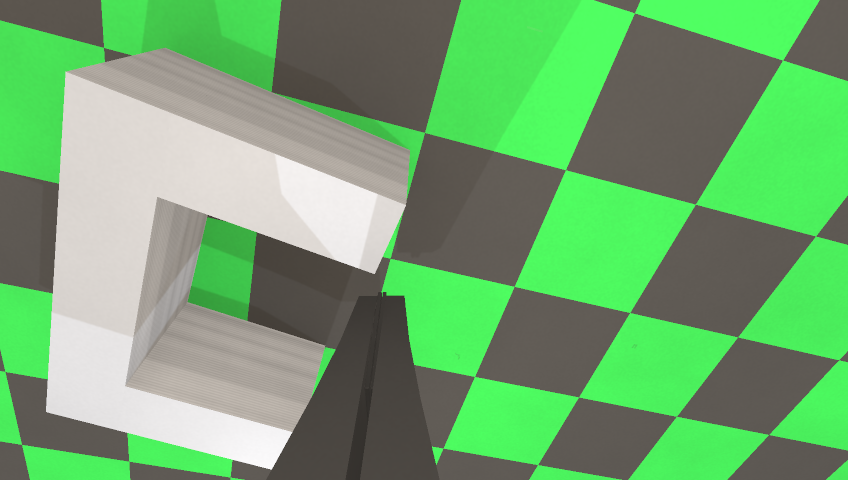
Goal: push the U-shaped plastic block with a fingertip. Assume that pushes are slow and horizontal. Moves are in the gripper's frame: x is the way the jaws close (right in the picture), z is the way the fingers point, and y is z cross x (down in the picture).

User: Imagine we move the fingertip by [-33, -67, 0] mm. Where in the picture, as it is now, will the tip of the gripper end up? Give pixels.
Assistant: [181, 22]

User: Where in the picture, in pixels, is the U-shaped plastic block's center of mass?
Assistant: [203, 270]

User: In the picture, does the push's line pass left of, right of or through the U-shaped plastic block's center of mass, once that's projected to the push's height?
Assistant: Right of it

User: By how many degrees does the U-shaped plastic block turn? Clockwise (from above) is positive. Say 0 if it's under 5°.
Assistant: -47
